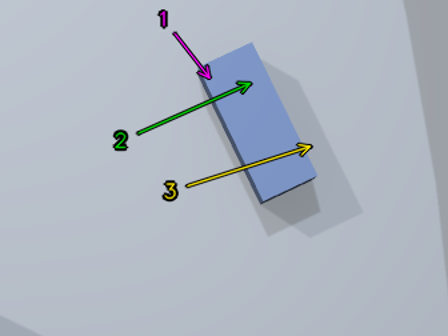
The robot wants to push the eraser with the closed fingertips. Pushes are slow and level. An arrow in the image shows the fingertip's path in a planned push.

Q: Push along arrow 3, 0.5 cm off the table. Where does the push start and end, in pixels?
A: From (187, 186) to (310, 146)

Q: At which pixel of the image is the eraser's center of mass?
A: (256, 124)

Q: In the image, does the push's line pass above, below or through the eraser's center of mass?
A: Below it

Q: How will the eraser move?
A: It slides, and turns counterclockwise by about 55° (seen from above).
